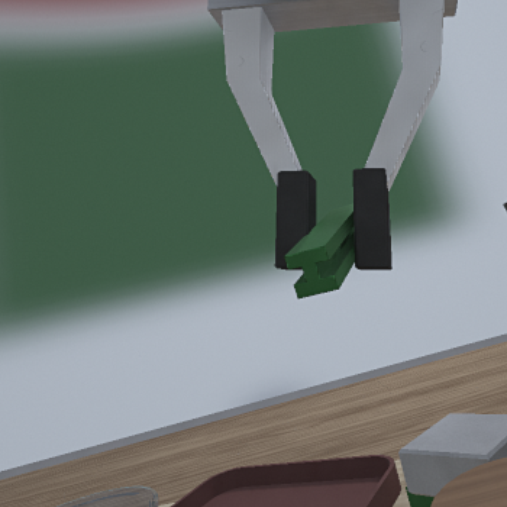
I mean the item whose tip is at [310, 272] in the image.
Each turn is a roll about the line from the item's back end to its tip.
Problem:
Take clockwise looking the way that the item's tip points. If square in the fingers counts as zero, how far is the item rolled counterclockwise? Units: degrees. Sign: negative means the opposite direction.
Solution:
-15

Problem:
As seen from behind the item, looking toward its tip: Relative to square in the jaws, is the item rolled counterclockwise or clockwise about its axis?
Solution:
clockwise

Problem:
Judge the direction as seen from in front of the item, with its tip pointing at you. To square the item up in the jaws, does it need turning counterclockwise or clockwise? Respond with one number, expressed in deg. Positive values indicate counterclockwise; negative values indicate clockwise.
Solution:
-15
